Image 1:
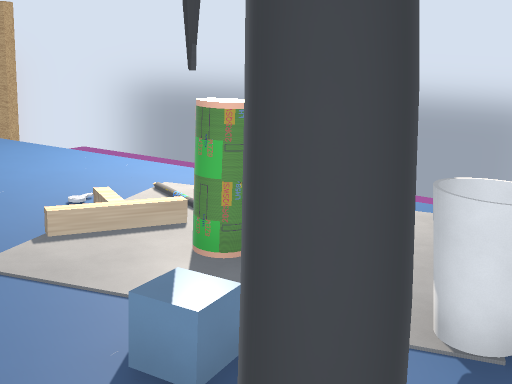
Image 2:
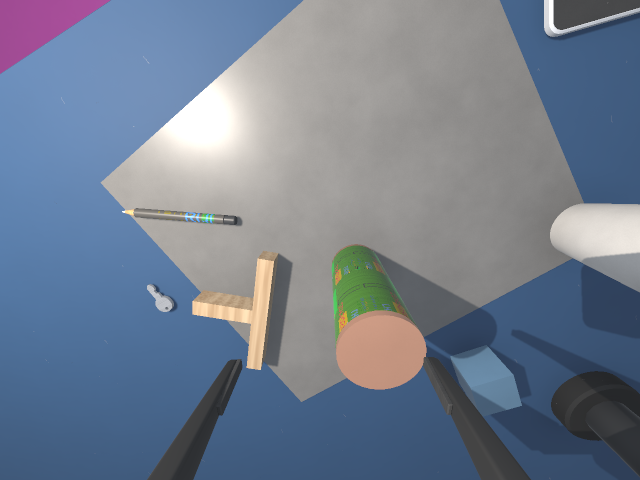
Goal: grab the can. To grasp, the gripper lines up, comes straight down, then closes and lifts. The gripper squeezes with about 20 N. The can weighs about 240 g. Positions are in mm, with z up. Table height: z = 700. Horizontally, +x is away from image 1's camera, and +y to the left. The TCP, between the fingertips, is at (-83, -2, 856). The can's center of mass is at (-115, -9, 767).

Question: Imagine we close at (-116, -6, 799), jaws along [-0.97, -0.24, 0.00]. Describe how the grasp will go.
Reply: It's held firmly, and lifts cleanly.
